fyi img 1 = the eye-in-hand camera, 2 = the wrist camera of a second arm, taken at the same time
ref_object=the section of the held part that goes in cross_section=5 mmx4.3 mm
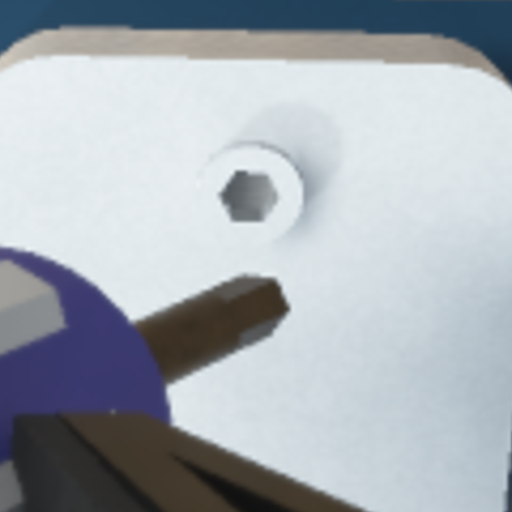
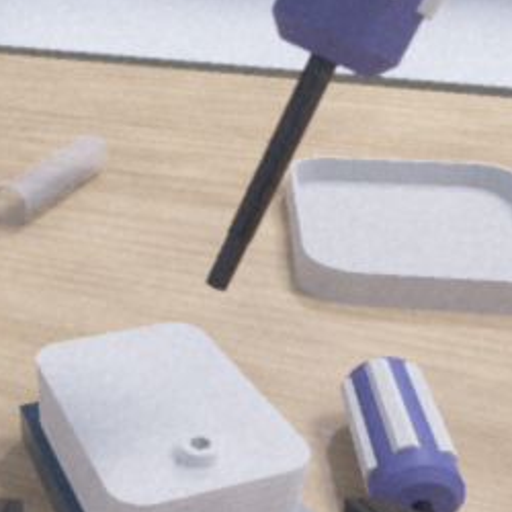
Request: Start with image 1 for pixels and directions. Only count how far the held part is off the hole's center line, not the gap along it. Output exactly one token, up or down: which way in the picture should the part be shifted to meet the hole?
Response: up

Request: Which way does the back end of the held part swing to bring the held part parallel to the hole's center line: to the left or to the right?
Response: Right

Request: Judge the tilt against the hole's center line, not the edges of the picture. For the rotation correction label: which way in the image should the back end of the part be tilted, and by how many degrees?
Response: Right, 21.6°

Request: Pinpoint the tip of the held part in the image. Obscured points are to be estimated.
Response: (258, 303)

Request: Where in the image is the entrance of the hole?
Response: (249, 197)

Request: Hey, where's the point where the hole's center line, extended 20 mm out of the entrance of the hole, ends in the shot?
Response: (254, 243)

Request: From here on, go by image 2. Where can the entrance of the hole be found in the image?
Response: (200, 443)

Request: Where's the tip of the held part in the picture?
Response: (215, 286)

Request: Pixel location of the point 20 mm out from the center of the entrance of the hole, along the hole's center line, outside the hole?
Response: (208, 366)

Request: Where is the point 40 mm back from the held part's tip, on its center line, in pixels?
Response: (323, 61)

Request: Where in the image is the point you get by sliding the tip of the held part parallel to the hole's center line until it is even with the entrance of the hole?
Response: (198, 440)

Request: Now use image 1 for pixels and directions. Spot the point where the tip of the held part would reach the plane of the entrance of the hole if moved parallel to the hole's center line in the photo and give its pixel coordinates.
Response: (248, 207)
